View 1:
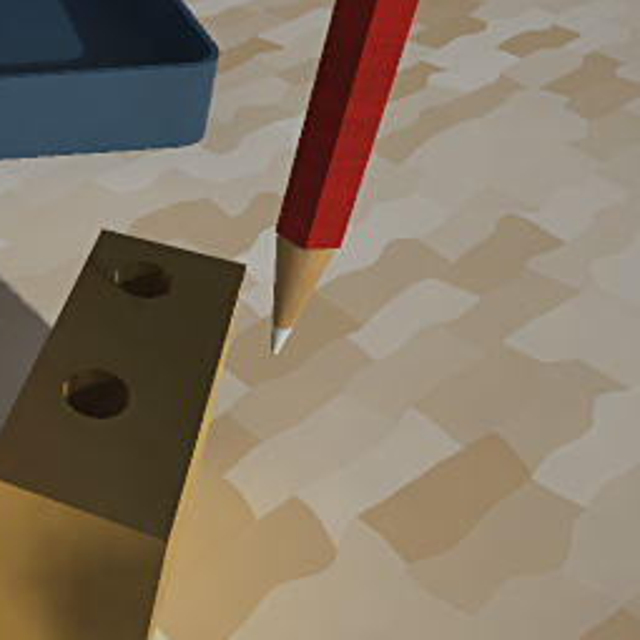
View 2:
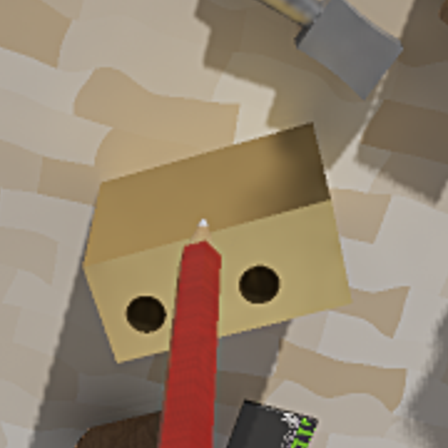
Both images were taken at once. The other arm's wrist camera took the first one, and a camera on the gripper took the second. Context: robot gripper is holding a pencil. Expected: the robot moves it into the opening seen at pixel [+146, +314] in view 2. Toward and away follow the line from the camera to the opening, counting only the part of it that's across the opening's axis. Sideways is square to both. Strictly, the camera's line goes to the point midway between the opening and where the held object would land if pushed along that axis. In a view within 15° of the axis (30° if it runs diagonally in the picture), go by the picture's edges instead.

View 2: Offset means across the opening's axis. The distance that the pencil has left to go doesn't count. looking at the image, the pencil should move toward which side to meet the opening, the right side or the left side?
the left side
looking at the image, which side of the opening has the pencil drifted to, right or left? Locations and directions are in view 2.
right
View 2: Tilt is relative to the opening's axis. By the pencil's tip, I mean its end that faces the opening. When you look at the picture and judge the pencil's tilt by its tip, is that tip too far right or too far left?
The tip is too far right.
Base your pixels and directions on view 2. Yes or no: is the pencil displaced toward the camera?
Yes
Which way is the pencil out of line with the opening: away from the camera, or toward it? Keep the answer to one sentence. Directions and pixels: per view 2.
It is out of line toward the camera.
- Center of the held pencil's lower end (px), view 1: (274, 351)
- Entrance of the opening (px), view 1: (144, 279)
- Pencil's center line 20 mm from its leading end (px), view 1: (307, 235)
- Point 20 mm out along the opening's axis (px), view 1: (158, 181)
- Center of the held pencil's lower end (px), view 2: (203, 221)
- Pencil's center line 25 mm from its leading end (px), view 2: (199, 269)
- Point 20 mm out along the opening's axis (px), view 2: (142, 354)
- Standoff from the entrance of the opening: 10.6 mm
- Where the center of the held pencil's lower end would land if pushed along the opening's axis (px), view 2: (203, 203)
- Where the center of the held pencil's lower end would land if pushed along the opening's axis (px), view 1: (259, 403)
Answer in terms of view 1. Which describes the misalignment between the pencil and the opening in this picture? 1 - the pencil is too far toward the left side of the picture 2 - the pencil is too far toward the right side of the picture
2
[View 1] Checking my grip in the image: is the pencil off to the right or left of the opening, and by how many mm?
Right, 20.5 mm
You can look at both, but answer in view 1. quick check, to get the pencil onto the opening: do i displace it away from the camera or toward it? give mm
away from the camera, 21.6 mm
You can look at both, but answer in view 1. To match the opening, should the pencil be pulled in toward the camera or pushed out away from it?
Pushed out
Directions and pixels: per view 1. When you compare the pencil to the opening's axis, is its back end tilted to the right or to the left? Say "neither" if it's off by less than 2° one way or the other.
neither
